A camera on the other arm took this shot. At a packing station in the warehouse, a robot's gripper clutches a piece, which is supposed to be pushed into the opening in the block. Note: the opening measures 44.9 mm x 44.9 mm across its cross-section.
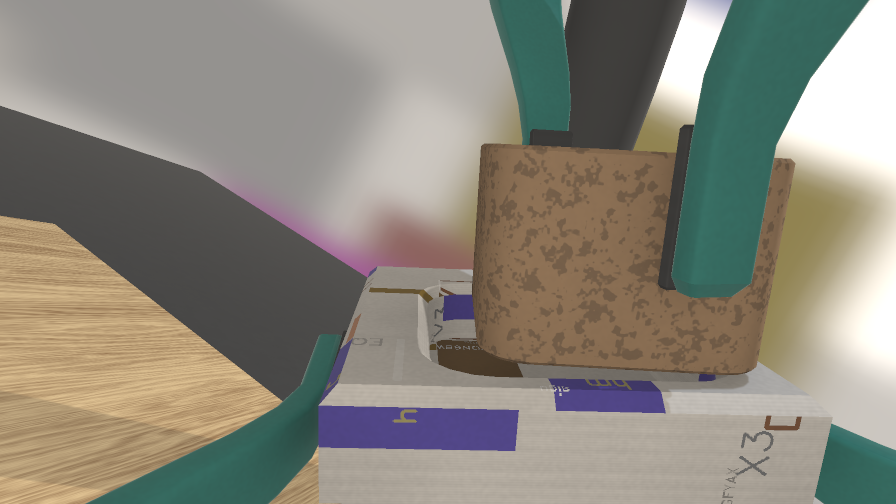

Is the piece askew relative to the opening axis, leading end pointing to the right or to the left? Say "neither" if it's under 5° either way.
neither

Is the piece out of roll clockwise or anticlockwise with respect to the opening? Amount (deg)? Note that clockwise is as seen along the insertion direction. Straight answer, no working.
clockwise, 4°

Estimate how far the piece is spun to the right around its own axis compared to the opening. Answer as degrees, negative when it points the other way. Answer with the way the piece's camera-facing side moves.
-4

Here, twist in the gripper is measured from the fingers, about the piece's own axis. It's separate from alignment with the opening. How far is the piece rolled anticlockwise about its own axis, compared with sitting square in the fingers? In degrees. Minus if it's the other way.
-15

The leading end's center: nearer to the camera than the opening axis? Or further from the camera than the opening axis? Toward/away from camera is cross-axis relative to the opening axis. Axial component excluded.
nearer

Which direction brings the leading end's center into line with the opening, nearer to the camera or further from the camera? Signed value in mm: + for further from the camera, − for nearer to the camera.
3.6

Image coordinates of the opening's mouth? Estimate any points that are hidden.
(552, 320)

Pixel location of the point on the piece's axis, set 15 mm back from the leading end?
(600, 236)

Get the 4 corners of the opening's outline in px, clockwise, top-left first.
(427, 284), (625, 291), (743, 377), (431, 369)

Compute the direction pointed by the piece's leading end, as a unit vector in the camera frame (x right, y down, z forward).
[-0.05, 0.97, 0.22]

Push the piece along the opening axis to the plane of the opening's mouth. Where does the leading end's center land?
(589, 332)

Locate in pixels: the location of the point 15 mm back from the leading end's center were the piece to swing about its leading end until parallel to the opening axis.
(600, 236)
